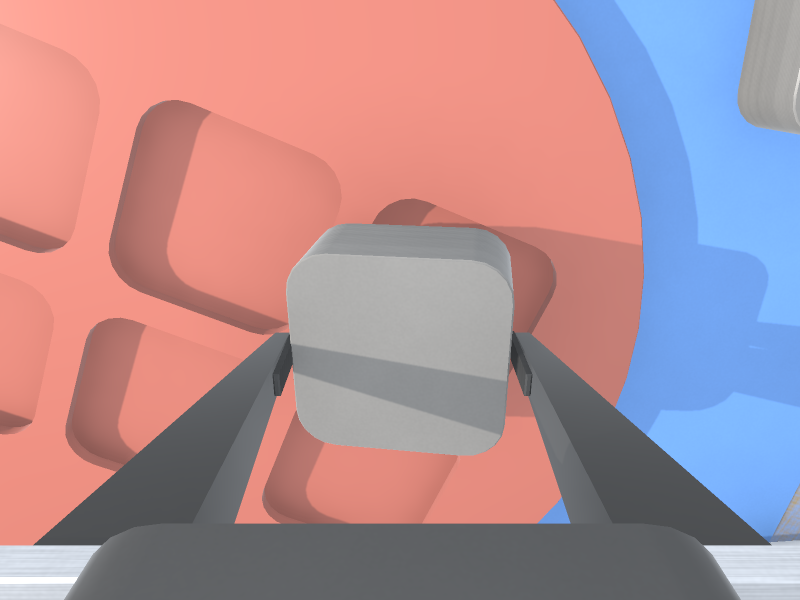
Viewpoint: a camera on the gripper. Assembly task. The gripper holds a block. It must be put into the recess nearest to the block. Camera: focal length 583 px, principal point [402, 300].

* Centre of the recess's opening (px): [440, 310]
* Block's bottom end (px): [410, 316]
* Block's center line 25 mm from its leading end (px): [397, 360]
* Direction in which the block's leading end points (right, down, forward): [0.14, -0.40, 0.91]
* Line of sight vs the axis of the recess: 23 degrees
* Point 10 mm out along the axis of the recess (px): [442, 324]
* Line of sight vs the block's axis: 26 degrees
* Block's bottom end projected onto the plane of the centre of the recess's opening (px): [410, 306]
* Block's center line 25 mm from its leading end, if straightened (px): [411, 358]
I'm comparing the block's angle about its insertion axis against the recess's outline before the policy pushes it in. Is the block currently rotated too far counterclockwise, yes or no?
Yes.
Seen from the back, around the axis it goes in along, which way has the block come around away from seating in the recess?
Counterclockwise
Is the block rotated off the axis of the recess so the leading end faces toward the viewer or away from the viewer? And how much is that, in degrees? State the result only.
Toward, 1 degree
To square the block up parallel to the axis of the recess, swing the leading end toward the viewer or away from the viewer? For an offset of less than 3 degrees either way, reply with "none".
none
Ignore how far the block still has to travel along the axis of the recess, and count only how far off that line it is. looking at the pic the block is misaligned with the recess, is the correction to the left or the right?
to the right
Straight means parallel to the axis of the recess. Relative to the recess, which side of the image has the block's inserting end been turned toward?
Right
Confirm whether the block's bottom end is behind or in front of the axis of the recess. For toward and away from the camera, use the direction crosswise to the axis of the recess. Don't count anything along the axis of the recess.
In front
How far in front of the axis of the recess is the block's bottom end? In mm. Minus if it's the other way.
2
